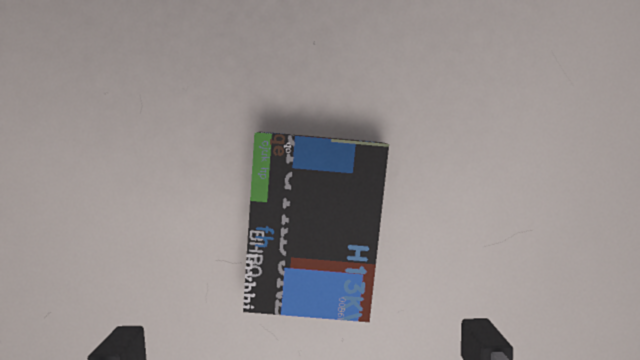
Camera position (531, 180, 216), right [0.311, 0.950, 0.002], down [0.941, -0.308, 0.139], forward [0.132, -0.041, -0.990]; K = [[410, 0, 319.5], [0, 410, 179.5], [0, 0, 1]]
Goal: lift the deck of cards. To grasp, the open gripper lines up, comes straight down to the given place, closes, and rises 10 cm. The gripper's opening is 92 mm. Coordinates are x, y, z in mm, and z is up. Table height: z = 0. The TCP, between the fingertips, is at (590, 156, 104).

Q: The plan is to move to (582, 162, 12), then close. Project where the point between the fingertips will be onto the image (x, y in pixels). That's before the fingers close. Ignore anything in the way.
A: (317, 229)

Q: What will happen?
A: It's held firmly, and lifts cleanly.

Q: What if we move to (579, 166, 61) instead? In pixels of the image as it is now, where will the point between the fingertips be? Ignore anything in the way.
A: (323, 251)

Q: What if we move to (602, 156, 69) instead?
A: (316, 321)
